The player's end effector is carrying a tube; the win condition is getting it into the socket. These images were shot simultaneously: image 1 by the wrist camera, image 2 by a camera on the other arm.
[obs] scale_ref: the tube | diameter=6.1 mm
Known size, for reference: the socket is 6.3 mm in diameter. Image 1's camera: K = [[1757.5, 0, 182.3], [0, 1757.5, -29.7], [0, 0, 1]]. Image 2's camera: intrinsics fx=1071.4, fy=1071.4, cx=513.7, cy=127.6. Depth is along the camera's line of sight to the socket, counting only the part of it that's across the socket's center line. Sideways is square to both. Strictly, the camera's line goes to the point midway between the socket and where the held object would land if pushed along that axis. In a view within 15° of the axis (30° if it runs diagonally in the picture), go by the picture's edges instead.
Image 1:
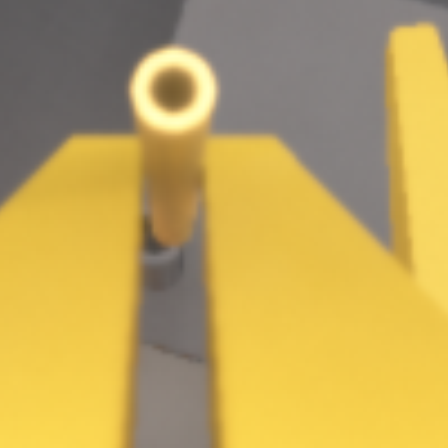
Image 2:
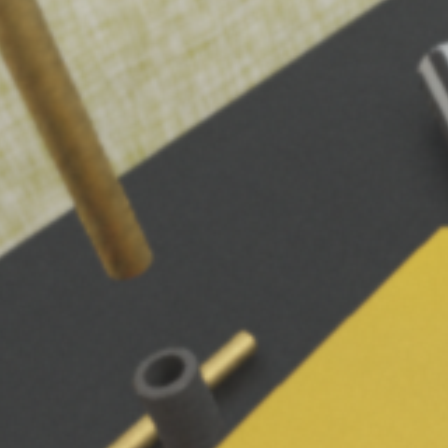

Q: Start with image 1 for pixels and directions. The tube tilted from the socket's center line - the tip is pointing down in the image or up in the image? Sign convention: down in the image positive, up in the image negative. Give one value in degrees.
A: -1

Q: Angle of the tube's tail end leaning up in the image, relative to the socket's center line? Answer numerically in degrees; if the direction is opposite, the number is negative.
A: -1

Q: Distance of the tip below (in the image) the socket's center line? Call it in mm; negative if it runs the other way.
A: 1

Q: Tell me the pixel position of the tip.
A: (173, 224)

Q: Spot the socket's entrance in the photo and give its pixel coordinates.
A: (153, 233)

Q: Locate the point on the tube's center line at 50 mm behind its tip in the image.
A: (173, 186)

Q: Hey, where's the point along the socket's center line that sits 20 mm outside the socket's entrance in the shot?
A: (152, 220)

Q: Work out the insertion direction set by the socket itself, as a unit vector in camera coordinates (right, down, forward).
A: [0.00, 0.24, 0.97]

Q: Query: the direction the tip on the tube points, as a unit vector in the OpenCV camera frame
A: [-0.01, 0.23, 0.97]

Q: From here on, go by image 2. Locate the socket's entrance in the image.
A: (164, 371)

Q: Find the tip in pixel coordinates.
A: (129, 263)

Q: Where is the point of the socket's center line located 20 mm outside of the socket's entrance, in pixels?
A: (120, 276)

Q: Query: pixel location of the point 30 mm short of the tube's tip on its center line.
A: (45, 85)

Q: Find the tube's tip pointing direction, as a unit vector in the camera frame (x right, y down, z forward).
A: [0.11, 0.78, 0.61]

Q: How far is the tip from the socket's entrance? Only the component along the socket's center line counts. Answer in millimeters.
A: 23 mm

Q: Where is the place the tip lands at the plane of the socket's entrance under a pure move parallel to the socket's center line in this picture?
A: (181, 375)

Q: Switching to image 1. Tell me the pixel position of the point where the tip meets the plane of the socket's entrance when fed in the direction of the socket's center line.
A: (173, 239)
